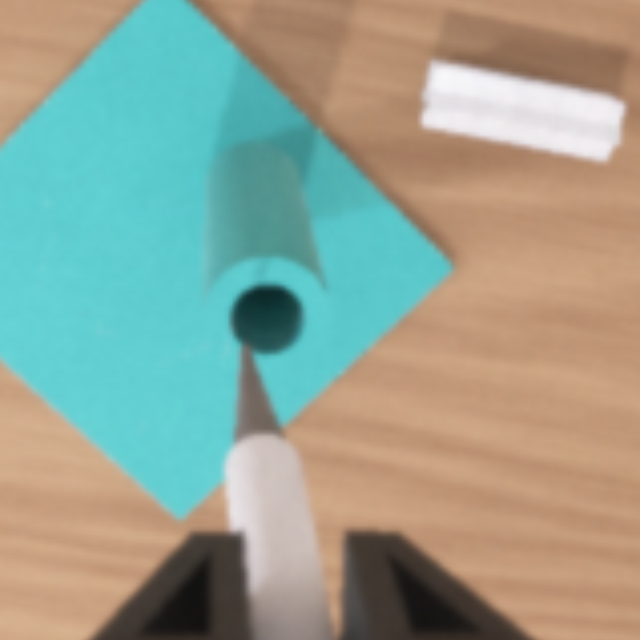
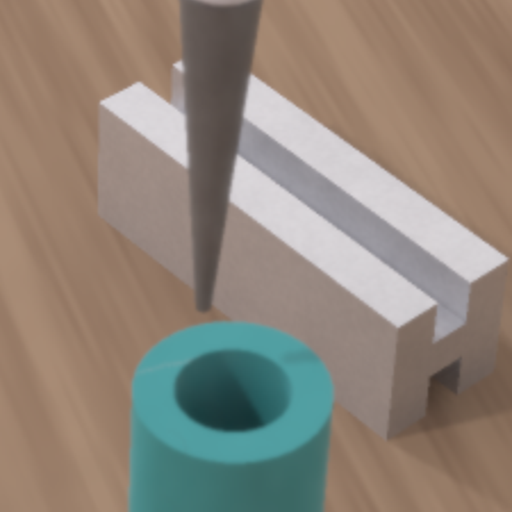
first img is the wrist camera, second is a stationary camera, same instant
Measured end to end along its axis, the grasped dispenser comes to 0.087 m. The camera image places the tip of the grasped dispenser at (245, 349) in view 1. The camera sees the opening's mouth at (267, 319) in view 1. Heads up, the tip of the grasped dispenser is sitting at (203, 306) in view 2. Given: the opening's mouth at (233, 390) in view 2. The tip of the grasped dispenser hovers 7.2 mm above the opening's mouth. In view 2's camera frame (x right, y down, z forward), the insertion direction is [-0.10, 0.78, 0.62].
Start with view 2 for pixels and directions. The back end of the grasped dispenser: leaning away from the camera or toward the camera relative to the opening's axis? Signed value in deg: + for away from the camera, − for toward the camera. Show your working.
Tip at (203, 306)
20 mm back along its center line: (214, 113)
If it were straight, that would be at (212, 107)
The difference has a component of 5.8 px toward the camera
At about 8.56 px/mm, that's 5.8 / 8.56 = 0.7 mm
Its back end leans asin(0.7 / 20) = 2° that way, so its tip points away from the camera
Final answer: -2

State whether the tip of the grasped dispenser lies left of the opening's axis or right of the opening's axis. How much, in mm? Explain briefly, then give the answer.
Tip at (203, 306), opening at (233, 390)
Gap along the axis ≈ 7.2 mm
Pushed straight in, it lands at (200, 373)
Its miss has a component of 33.9 px left
Scale that way ≈ 12.7 px/mm
Offset = 33.9 / 12.7 = 2.7 mm
Final answer: Left, 2.7 mm

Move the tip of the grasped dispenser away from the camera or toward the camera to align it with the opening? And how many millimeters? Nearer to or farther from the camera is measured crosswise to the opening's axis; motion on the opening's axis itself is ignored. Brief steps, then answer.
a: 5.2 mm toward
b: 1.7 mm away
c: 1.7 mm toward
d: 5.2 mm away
View 2: tip at (203, 306), opening at (233, 390)
View 1: tip at (245, 349), opening at (267, 319)
Let g be the gap along the axis, d the offset away from view 2's camera, and s the offset to the right in view 2
s ≈ -2.7 mm
In view 2 it looks 6.3 mm out along the axis: 0.72 g + 0.7 d + 0.01 s = 6.3
In view 1 it looks 3.3 mm out along the axis: 0.32 g - 0.59 d - 0.74 s = 3.3
Solving: g = 7.2 mm, d = 1.7 mm
Final answer: c
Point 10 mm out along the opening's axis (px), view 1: (270, 346)
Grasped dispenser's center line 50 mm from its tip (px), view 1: (275, 547)
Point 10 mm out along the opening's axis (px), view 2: (238, 296)
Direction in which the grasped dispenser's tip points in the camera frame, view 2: [-0.11, 0.76, 0.64]
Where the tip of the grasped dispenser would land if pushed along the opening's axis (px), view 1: (244, 329)
